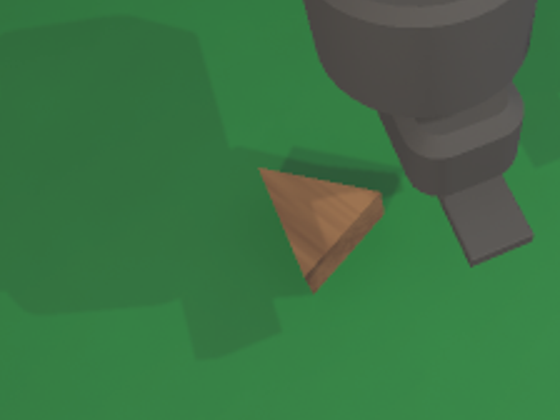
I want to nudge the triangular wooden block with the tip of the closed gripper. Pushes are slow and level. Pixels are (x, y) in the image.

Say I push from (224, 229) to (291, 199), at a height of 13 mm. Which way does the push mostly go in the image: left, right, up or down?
right

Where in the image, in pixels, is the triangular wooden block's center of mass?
(318, 221)

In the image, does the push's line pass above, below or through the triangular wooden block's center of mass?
Above it

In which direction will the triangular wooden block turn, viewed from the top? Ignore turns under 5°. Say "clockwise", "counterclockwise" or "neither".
clockwise
